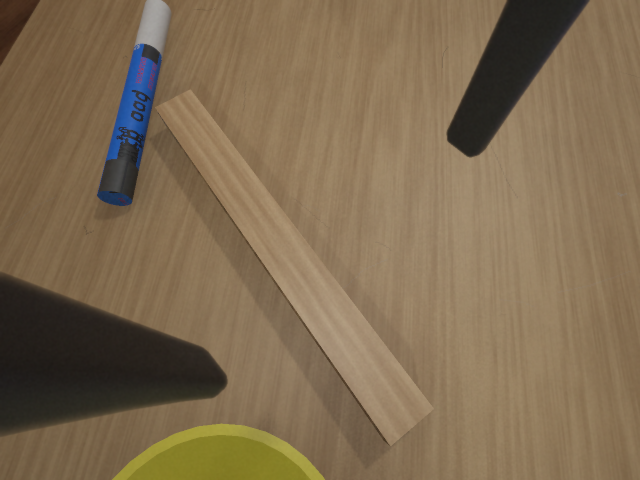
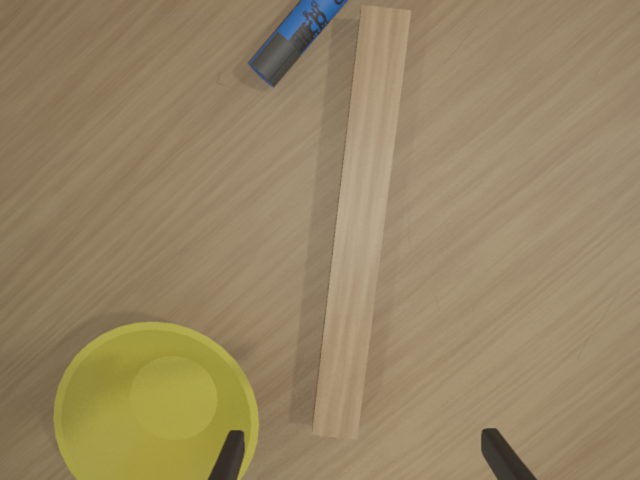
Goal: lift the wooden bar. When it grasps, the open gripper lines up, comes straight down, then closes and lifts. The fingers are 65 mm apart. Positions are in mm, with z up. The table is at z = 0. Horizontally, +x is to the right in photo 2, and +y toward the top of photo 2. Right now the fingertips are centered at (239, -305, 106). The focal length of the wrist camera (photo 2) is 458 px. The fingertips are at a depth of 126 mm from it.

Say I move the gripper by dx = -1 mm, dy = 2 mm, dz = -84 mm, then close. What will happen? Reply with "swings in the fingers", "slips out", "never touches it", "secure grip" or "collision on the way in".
never touches it
